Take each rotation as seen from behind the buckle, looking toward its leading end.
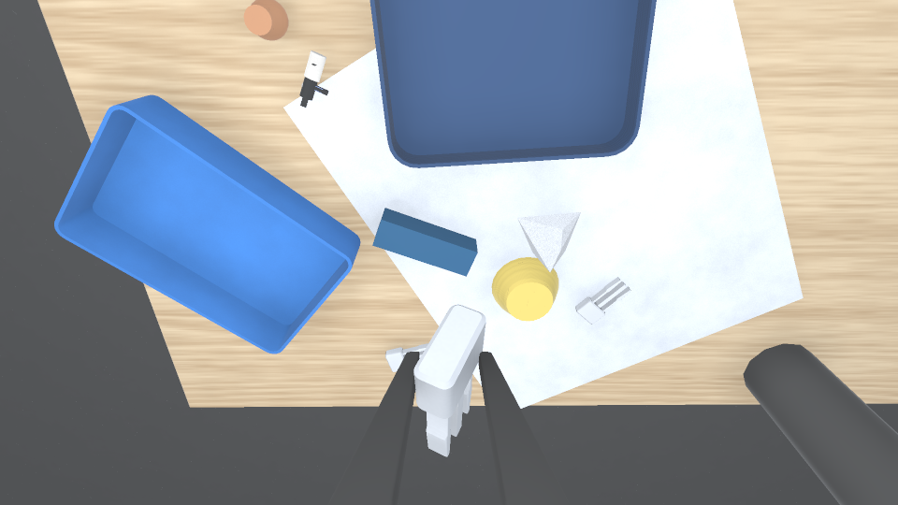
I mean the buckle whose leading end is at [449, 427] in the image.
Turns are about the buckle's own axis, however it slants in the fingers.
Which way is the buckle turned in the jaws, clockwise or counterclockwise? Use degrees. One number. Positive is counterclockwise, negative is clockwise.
-25
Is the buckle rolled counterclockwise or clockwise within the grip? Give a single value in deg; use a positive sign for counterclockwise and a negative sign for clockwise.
-25
